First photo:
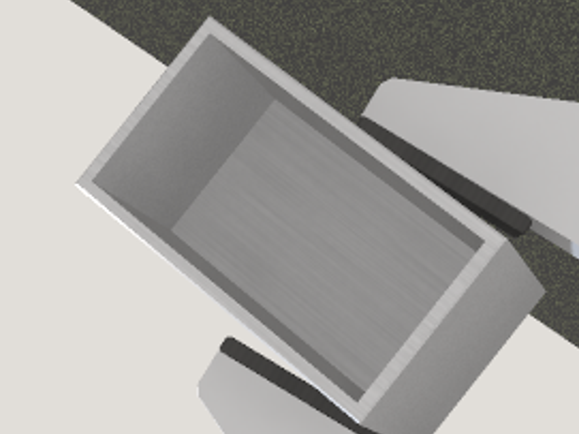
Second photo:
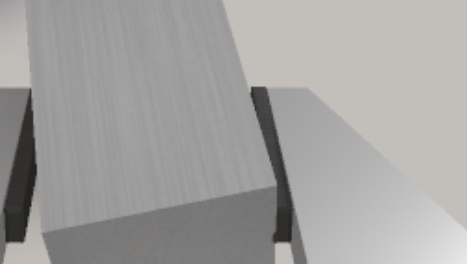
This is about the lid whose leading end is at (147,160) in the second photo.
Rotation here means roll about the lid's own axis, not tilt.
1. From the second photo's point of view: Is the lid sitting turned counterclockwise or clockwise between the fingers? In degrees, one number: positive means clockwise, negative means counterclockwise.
-9

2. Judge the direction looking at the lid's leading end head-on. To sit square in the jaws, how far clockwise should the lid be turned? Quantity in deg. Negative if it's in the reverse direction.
-9
